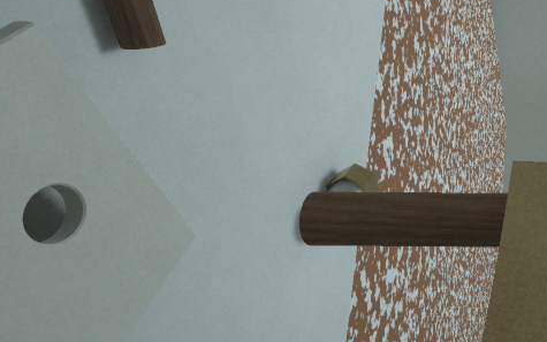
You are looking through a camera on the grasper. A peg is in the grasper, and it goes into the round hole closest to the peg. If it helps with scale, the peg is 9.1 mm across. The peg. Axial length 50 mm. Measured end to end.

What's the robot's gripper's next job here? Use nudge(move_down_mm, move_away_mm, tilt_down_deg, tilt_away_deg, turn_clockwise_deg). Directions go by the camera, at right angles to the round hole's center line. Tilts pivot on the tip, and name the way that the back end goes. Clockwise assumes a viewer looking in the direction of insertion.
nudge(-0.1, 0.1, 0, 0, 0)

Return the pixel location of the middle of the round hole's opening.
(56, 214)

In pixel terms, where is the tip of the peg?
(313, 218)

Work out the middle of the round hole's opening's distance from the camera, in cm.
11.7 cm

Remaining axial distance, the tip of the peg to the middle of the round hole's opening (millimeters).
43.7 mm

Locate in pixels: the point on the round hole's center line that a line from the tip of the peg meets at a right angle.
(313, 218)

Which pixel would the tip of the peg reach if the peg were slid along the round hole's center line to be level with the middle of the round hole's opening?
(55, 214)

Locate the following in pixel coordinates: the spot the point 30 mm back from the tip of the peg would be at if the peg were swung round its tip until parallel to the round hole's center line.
(489, 221)
